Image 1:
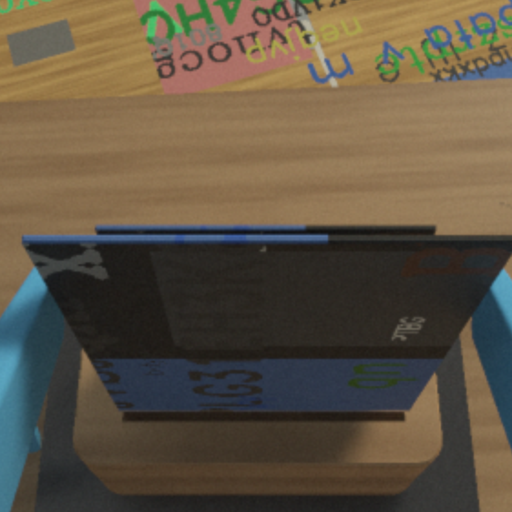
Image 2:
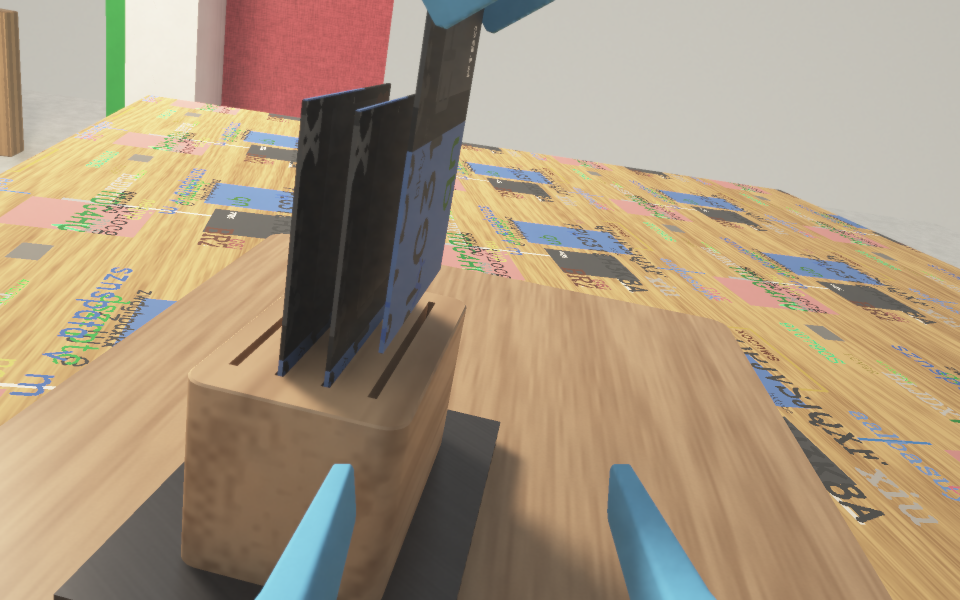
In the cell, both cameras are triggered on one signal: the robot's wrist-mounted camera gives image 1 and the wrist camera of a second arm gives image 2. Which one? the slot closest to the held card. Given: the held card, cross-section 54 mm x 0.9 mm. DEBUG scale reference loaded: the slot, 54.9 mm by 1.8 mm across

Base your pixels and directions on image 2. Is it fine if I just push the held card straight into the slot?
Yes. It's lined up and straight, so guide it straight in.
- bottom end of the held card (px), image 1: (264,408)
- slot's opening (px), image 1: (263,416)
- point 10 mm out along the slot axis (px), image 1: (264,405)
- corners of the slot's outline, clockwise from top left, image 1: (125,411), (402,411), (402,421), (124,421)
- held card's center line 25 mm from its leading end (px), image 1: (265,375)
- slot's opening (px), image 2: (406,342)
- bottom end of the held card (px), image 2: (414,305)
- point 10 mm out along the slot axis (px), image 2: (413,301)
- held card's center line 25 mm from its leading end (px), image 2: (431,193)
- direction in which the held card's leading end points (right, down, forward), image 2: [-0.17, 0.92, 0.36]
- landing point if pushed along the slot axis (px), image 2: (408,342)
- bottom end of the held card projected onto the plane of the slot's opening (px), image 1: (263,418)
